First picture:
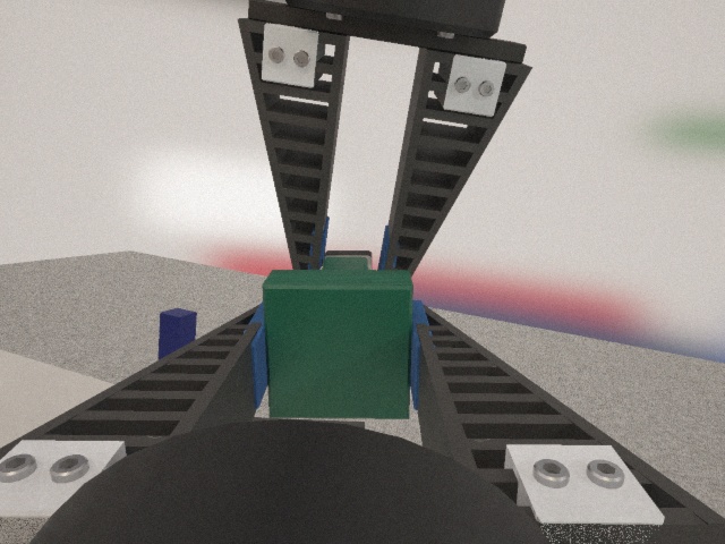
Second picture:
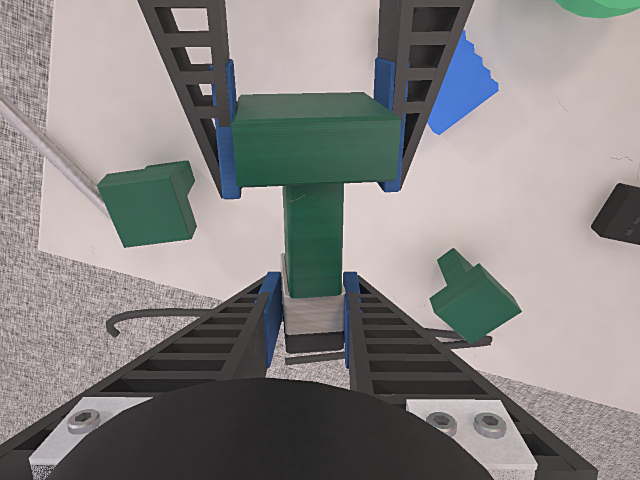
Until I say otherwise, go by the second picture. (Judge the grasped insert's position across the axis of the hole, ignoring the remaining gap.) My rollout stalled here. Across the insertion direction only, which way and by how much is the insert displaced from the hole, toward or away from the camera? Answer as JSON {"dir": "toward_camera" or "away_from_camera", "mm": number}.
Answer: {"dir": "toward_camera", "mm": 6.5}
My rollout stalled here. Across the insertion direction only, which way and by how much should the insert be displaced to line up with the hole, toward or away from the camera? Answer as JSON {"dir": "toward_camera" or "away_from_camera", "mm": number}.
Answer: {"dir": "away_from_camera", "mm": 6.5}
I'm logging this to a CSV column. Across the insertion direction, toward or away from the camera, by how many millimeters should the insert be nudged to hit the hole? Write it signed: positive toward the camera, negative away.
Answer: -6.5
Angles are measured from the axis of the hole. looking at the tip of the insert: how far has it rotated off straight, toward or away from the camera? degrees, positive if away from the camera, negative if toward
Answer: +3°
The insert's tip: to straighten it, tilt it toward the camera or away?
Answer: Toward, by 3°.
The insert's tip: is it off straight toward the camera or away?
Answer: Away, by 3°.
